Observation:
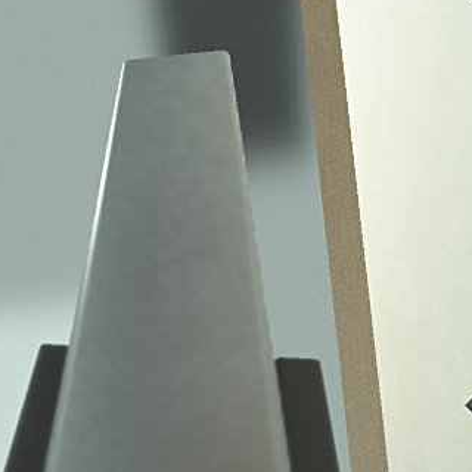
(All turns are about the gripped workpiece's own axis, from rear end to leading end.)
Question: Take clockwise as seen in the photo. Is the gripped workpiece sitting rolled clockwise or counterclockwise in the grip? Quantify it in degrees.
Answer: Counterclockwise, 5°
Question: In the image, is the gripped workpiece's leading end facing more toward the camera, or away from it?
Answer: Away
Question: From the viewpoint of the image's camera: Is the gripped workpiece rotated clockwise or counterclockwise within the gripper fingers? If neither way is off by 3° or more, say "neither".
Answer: Counterclockwise
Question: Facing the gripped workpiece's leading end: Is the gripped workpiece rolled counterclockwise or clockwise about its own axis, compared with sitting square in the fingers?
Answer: Clockwise
